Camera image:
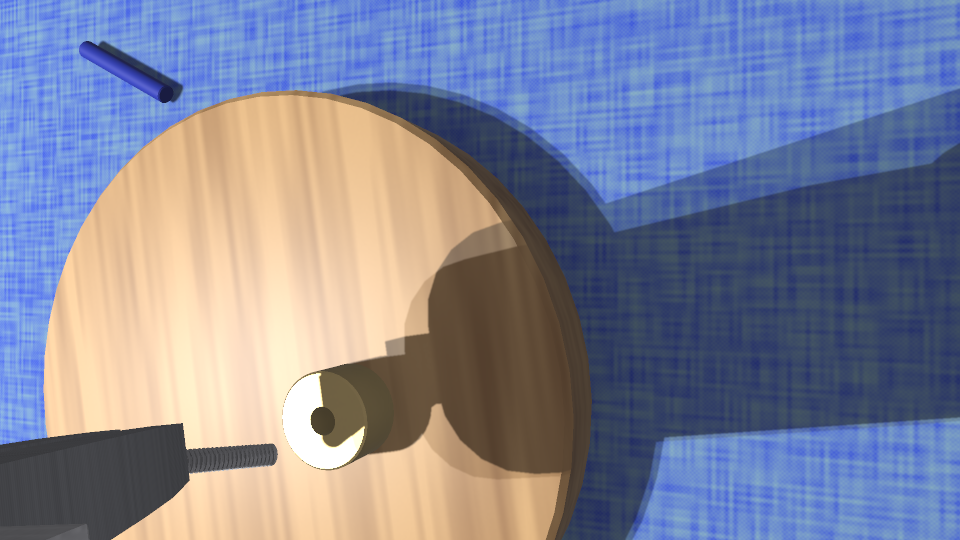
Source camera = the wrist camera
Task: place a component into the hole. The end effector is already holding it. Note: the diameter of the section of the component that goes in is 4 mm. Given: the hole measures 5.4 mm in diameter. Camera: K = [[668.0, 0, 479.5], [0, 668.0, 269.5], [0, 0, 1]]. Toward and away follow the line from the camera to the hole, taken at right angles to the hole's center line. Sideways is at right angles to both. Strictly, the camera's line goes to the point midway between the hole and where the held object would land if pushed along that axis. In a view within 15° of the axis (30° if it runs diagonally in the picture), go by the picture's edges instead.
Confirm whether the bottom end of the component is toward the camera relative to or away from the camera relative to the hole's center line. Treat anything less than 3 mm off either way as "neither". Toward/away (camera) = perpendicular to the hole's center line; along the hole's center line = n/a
away

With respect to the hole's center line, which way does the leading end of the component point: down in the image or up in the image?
down

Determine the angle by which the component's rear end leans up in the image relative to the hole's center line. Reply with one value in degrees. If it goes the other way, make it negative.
15

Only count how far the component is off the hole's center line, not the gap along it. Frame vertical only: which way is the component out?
Toward the bottom

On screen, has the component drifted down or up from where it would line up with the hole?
Down

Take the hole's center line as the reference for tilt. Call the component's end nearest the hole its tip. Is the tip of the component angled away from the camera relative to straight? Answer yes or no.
no

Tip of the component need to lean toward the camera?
No

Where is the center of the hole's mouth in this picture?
[322, 421]

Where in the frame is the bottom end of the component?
[271, 454]

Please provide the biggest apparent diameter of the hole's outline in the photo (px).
29 px

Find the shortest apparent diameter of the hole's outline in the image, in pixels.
24 px

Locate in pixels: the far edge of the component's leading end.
[265, 457]

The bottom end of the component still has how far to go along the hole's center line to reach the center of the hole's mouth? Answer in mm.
8.8 mm

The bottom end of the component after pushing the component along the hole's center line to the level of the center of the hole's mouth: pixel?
[301, 442]

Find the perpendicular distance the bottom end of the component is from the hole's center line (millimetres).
6.5 mm
